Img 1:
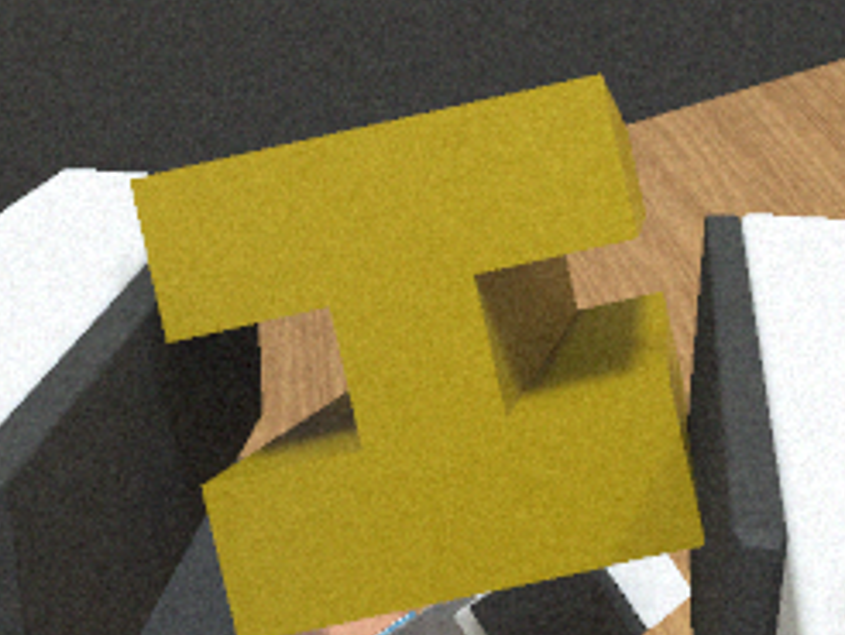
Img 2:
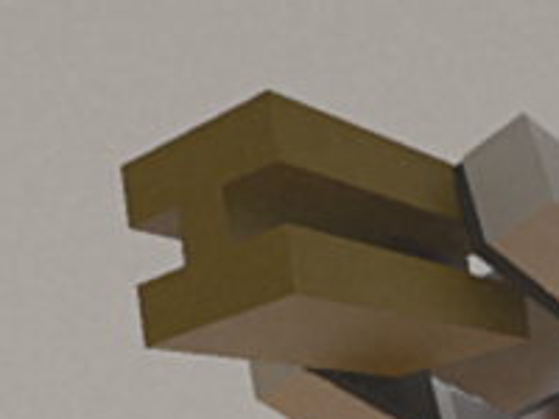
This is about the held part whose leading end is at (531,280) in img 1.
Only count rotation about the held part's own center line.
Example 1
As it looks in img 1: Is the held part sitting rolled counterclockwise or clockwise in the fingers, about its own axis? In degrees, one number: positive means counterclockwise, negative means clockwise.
16
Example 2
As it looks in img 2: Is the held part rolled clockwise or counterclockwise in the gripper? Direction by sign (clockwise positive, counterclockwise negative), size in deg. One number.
16
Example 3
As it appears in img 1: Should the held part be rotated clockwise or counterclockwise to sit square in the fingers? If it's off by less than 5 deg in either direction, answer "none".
clockwise
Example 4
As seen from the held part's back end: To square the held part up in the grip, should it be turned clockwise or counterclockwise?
clockwise
